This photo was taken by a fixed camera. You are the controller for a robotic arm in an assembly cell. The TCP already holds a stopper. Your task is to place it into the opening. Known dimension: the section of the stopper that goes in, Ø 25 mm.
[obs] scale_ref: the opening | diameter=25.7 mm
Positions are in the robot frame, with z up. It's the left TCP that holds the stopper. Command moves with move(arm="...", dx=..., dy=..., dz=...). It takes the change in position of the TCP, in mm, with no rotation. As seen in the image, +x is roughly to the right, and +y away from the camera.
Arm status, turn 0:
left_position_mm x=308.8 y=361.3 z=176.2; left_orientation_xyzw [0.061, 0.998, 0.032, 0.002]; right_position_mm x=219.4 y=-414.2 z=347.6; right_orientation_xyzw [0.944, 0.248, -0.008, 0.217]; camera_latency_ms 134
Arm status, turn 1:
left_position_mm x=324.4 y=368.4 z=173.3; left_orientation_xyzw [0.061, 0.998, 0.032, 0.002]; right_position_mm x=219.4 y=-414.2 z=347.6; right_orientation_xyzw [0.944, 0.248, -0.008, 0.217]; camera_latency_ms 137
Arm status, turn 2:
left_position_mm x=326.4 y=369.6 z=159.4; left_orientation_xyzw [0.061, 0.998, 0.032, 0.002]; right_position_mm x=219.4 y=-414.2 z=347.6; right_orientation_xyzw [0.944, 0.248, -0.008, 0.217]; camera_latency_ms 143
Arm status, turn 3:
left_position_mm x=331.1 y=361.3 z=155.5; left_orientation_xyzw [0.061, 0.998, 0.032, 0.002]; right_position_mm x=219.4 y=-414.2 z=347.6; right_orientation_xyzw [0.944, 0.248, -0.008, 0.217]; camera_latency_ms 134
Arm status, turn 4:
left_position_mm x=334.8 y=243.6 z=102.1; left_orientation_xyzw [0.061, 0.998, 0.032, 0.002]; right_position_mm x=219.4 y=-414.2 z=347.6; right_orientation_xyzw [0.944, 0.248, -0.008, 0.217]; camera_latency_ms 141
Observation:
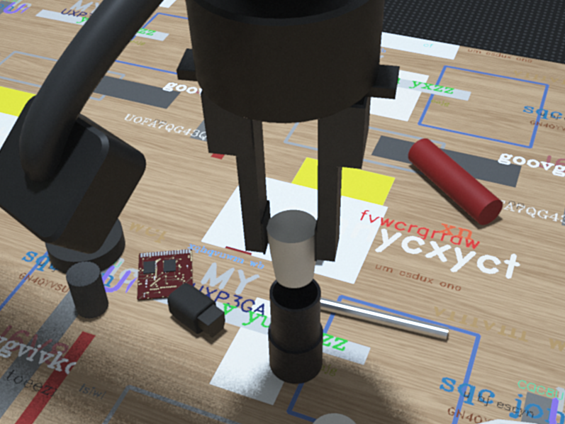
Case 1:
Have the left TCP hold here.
move(arm="left", dx=0.0, dy=0.0, dz=0.0)

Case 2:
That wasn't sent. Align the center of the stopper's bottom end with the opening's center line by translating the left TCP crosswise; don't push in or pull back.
move(arm="left", dx=0.2, dy=1.1, dz=0.0)

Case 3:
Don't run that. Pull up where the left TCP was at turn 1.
x=324.4 y=368.4 z=173.3
